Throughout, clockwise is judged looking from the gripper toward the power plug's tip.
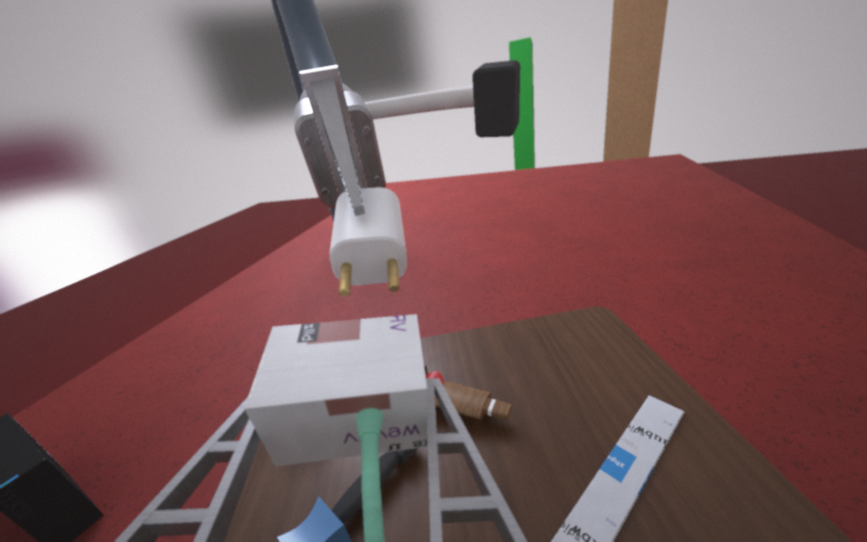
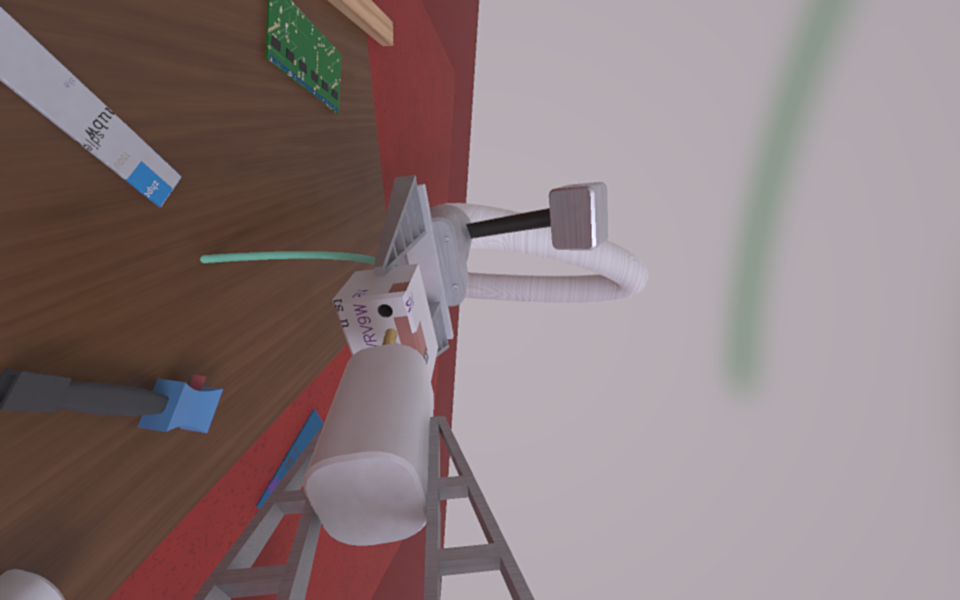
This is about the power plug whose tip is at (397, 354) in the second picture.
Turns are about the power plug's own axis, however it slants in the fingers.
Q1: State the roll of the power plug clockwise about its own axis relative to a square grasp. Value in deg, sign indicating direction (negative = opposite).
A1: -6
